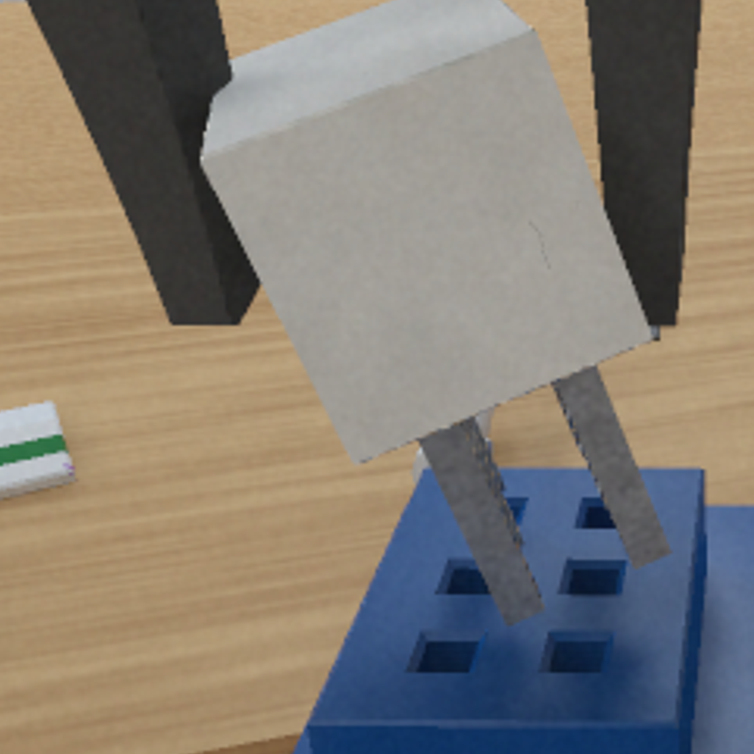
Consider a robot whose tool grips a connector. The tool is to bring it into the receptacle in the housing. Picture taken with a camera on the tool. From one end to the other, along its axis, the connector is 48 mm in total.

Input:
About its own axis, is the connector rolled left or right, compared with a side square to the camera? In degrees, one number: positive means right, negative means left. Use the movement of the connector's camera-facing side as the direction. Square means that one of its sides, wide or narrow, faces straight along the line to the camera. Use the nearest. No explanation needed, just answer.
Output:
-1
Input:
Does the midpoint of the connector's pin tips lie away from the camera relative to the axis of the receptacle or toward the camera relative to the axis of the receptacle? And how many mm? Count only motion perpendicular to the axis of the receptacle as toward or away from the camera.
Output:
Toward, 2.4 mm
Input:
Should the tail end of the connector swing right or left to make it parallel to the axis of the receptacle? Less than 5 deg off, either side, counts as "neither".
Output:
Right
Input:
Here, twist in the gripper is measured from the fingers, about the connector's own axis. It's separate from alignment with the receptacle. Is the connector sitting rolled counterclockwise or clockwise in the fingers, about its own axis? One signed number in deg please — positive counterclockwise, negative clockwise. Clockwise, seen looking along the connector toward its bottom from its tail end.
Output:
19
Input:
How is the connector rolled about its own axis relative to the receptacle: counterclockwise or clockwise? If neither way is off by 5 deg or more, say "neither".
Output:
Counterclockwise
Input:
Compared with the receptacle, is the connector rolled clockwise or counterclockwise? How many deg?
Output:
Counterclockwise, 19 deg
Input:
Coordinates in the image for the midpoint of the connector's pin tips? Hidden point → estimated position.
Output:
(562, 518)
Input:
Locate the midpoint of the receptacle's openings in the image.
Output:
(533, 576)
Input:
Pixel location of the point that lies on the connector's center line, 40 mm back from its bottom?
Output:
(395, 137)
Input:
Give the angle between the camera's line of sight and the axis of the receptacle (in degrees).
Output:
56 deg
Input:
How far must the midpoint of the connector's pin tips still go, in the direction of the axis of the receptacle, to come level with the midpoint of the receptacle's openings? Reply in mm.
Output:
7.9 mm
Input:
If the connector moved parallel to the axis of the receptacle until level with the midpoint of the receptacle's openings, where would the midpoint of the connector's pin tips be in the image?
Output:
(567, 587)
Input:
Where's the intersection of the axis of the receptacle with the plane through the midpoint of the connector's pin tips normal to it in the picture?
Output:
(527, 508)
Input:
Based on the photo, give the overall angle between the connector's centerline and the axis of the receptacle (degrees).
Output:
17 deg
